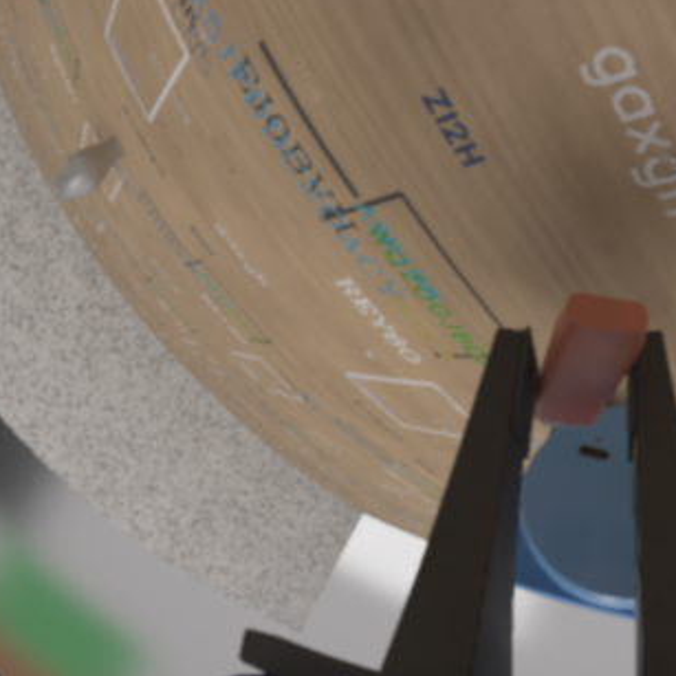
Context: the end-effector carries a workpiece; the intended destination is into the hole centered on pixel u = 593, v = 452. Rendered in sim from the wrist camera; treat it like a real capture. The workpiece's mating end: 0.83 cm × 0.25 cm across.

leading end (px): (558, 422)
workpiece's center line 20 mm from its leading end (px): (576, 383)
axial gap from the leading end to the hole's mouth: 38.3 mm
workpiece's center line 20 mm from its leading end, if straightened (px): (548, 373)
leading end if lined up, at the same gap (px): (588, 386)
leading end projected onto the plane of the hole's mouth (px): (571, 481)

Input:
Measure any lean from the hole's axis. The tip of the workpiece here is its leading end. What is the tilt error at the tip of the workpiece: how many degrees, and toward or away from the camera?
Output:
7° away from the camera

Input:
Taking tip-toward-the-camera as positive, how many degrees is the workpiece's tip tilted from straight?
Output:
-7 degrees

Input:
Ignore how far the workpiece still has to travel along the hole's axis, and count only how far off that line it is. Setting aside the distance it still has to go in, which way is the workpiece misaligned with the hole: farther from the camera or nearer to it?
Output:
Nearer

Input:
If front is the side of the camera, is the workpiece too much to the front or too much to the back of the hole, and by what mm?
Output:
Too much to the front, 8.1 mm.

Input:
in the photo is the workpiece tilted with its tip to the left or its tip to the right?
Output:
left

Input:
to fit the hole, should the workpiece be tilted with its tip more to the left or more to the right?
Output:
right

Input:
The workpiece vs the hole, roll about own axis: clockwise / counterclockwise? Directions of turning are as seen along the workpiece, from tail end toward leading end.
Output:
counterclockwise

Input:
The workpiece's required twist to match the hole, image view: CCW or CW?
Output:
CW
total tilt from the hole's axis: 15 degrees
